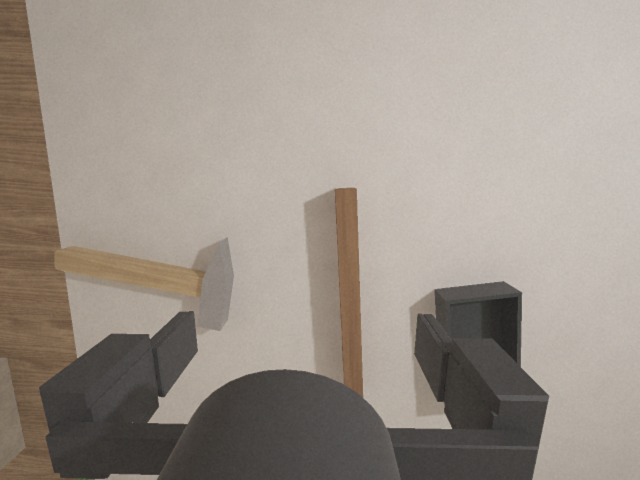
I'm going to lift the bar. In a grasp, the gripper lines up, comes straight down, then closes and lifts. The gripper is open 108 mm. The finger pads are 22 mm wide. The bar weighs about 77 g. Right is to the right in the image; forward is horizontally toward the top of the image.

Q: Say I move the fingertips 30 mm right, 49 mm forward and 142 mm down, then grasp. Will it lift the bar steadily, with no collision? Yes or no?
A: Yes

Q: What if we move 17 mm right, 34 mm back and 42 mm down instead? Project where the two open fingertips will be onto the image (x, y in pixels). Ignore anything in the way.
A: [255, 344] and [419, 346]

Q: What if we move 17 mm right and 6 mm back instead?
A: [230, 342] and [448, 345]
